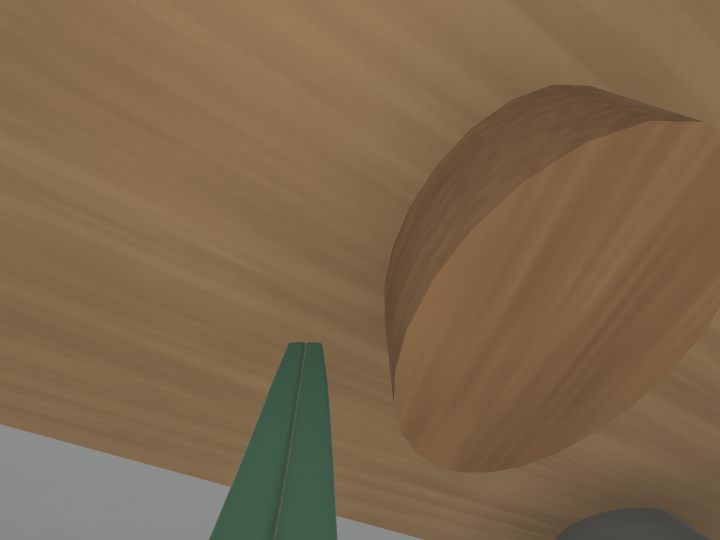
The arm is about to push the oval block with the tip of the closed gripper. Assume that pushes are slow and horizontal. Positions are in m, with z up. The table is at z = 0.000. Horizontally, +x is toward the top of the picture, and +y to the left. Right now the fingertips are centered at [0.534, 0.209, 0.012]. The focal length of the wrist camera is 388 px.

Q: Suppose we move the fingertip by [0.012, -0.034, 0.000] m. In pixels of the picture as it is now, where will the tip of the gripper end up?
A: [453, 314]

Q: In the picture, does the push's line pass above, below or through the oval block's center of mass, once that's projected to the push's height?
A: Through it

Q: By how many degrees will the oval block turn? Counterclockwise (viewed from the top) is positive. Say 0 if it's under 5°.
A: 0

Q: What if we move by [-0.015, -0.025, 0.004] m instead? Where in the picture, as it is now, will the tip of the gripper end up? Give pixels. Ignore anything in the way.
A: [407, 406]

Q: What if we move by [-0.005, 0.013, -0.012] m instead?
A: [266, 335]
